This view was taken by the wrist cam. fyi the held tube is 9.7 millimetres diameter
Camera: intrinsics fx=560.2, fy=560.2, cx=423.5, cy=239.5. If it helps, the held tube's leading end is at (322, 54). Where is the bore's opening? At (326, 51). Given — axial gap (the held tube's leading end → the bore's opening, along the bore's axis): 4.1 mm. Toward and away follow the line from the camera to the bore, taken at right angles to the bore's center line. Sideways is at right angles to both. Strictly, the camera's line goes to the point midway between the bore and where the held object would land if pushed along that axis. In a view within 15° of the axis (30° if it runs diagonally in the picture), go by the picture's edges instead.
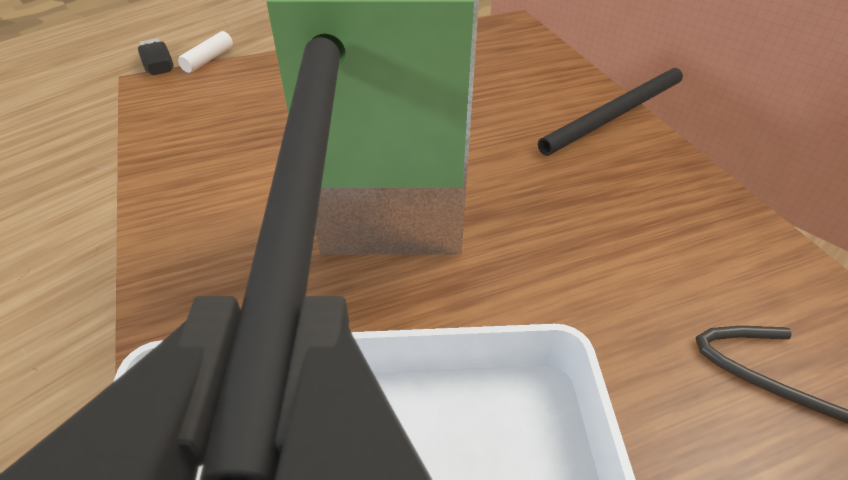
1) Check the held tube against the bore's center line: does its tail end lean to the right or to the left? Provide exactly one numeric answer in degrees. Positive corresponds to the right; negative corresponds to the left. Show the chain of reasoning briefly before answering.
Leading end at (322, 54)
50 mm back along its center line: (300, 166)
If it were straight, that would be at (291, 166)
The difference has a component of 9.0 px to the right
At about 4.91 px/mm, that's 9.0 / 4.91 = 1.8 mm
Its tail end leans asin(1.8 / 50) = 2° that way, so its leading end points to the left
Final answer: 2

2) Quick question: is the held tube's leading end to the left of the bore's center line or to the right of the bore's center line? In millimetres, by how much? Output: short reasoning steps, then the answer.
Leading end at (322, 54), bore at (326, 51)
Gap along the axis ≈ 4.1 mm
Pushed straight in, it lands at (324, 47)
Its miss has a component of 3.9 px to the left
Scale that way ≈ 3.71 px/mm
Offset = 3.9 / 3.71 = 1.1 mm
Final answer: 1.1 mm left

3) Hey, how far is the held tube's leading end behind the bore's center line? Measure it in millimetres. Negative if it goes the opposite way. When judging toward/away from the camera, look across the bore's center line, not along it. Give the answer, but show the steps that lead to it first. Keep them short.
Leading end at (322, 54), bore at (326, 51)
Gap along the axis ≈ 4.1 mm
Pushed straight in, it lands at (324, 47)
Its miss has a component of 2.7 px toward the viewer
Scale that way ≈ 3.29 px/mm
Offset = 2.7 / 3.29 = 0.8 mm
Final answer: -0.8

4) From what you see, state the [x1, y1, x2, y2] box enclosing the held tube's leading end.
[304, 37, 339, 70]

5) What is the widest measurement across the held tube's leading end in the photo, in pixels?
37

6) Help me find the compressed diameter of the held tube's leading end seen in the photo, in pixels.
32

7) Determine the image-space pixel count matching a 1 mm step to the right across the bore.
3.7

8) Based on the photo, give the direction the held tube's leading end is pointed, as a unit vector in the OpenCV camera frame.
[-0.04, -0.70, 0.71]

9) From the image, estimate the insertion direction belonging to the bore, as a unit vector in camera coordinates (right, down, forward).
[0.00, -0.70, 0.71]

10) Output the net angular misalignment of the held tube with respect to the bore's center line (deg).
2
